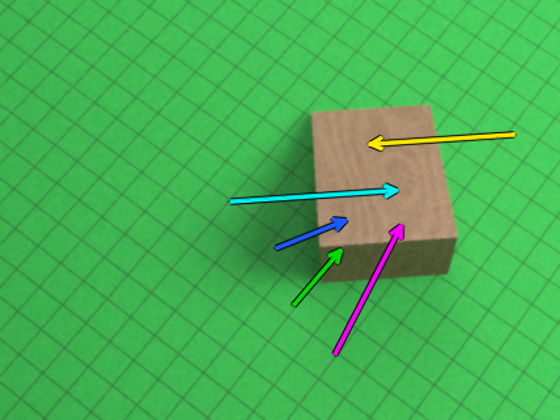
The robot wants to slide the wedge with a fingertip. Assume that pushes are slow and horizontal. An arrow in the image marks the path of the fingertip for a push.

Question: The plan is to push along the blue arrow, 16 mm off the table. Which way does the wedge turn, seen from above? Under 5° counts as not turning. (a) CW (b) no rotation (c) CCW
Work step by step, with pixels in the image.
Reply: The push goes from (276, 248) to (344, 220).
In the image, it goes mostly right.
The center of mass is at (381, 203).
The push's line passes through the center of mass.
Pushing right, through the center of mass, slides it with almost no turn.
Answer: b
